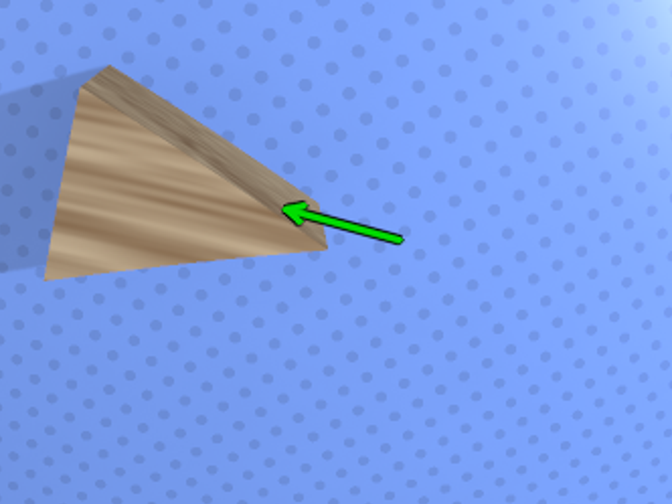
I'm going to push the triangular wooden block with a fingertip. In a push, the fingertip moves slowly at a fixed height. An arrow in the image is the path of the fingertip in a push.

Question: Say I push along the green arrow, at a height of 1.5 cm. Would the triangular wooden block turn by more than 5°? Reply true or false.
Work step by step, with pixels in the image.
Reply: The push goes from (399, 240) to (286, 209).
In the image, it goes mostly left.
The center of mass is at (159, 184). Projected to the push's height, it's at (161, 178).
The push's line passes through the center of mass.
Pushing left, through the center of mass, slides it with almost no turn.
Answer: false
